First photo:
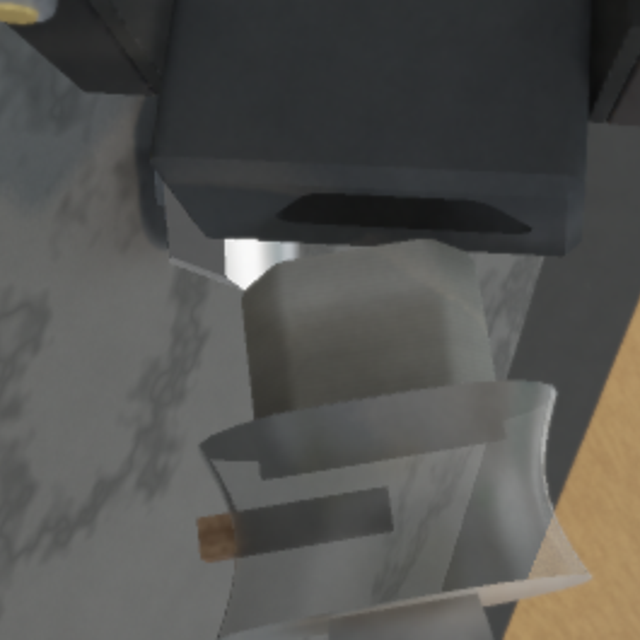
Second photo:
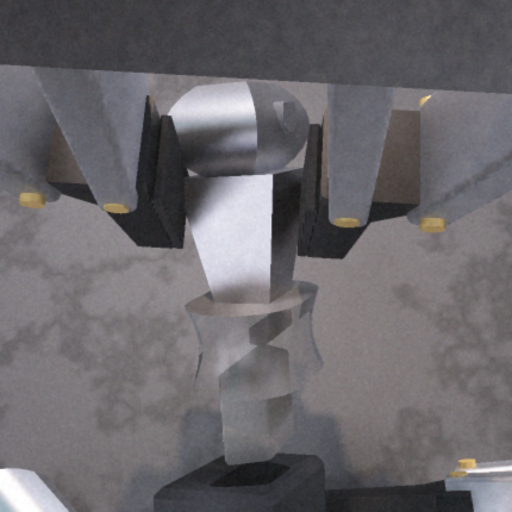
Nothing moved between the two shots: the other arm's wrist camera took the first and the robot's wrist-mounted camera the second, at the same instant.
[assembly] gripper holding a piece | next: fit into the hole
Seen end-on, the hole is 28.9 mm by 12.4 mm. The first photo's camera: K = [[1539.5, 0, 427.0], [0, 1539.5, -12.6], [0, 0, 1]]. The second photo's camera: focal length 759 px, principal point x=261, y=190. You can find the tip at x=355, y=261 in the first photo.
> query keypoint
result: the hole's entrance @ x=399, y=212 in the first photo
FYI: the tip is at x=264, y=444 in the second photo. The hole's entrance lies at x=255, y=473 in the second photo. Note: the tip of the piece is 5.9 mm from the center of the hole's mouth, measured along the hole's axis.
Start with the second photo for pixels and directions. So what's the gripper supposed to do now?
Tilt the piece's tail end 4 degrees right and 13 degrees to the far side, pivoting on its tip. Twist it 4 degrees counterclockwise, as seen from its tail end. Move the piece 2.3 mm left and 3.7 mm to the near side. Then slide it straight in.

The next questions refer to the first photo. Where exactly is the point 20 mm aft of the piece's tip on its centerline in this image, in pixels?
x=382, y=450

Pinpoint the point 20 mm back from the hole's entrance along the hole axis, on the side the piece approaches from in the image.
x=384, y=398

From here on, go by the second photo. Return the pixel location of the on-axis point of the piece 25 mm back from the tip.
x=257, y=340

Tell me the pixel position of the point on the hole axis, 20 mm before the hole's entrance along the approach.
x=254, y=384

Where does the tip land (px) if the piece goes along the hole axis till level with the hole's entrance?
x=265, y=470

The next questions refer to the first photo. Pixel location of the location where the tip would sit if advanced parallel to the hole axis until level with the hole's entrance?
x=360, y=208

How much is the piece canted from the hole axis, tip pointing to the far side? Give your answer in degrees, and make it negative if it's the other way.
2

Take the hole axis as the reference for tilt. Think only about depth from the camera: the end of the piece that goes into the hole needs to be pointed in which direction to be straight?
Toward the camera
